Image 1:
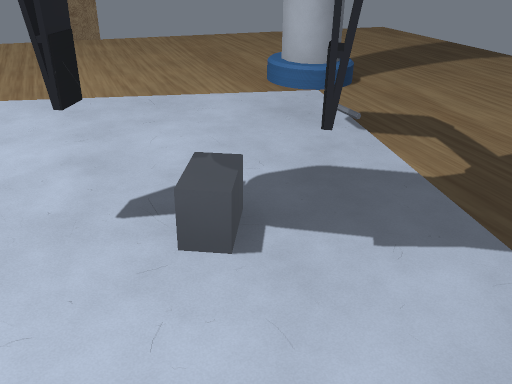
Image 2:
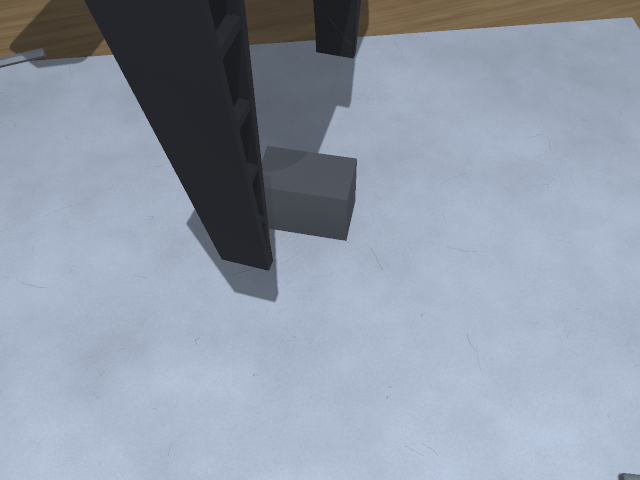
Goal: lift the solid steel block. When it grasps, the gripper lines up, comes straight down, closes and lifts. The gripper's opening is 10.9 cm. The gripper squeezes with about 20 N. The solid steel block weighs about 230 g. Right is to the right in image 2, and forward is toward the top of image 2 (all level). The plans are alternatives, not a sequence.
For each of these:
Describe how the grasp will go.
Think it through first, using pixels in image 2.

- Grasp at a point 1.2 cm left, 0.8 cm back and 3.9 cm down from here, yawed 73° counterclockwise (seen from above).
Open fingertips: [180, 169] and [383, 276]
Their height above the table: 1.6 cm
Way in: clear.
The fingers overlap it by 1.4 cm from their tips.
They meet a corner or a slope.
That's too steep for friction to hold.
Answer: It slips out as the fingers close.

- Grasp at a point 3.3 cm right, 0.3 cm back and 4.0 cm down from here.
Open fingertips: [344, 314] and [402, 124]
Their height above the table: 1.6 cm
Way in: clear.
Between the pads: nothing. They close 0.3 cm to the side of it.
Answer: The fingers miss it, and close on air.

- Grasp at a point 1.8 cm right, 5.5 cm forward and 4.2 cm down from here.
Open fingertips: [308, 204] and [366, 53]
Their height above the table: 1.4 cm
Way in: a finger hits the solid steel block at [325, 184].
Answer: A finger hits the solid steel block on the way in.

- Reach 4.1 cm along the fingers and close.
Open fingertips: [261, 311] and [334, 123]
Their height above the table: 1.5 cm
Way in: clear.
The fingers overlap it by 1.5 cm from their tips.
Width at the pads: 2.3 cm
Once gripped, the pads press on it head-on.
Weight: about 230 g
Center of mass: [307, 194], 0.1 cm horizontally from the middle of where it's gripped
The pads can hold that.
Answer: It's held firmly, and lifts cleanly.

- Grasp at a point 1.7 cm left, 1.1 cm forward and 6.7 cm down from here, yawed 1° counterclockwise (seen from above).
Open fingertips: [231, 318] and [301, 144]
Their height above the table: -1.1 cm
Way in: a finger hits the table at [285, 127].
Answer: A finger hits the table on the way in.
